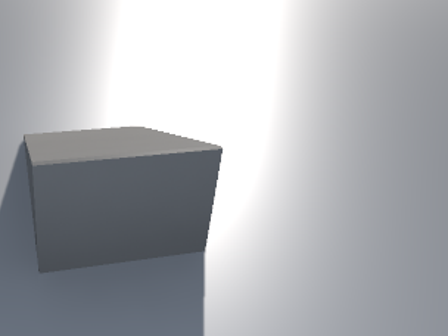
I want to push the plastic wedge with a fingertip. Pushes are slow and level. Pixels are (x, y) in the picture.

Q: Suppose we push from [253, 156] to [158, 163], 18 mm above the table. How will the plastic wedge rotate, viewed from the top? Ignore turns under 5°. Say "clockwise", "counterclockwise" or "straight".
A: straight
